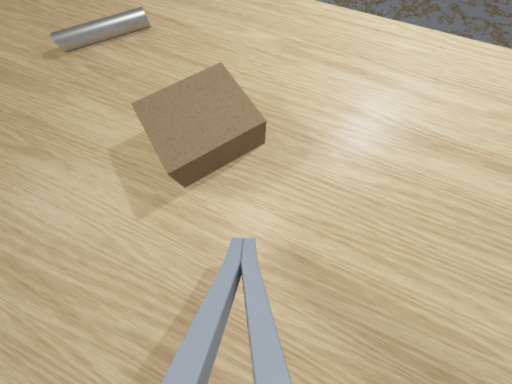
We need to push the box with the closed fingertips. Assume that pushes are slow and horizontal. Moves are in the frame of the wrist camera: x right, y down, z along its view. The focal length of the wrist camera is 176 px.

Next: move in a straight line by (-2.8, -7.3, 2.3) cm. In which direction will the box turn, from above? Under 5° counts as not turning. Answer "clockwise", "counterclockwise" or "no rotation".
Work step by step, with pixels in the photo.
The push goes from (243, 245) to (211, 147).
In the photo, it goes mostly up.
The center of mass is at (203, 124).
The push's line passes through the center of mass.
Pushing up, through the center of mass, slides it with almost no turn.
Answer: no rotation

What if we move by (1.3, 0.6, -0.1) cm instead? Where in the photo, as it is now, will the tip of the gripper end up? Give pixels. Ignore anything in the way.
(262, 254)

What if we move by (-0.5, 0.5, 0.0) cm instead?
(236, 252)
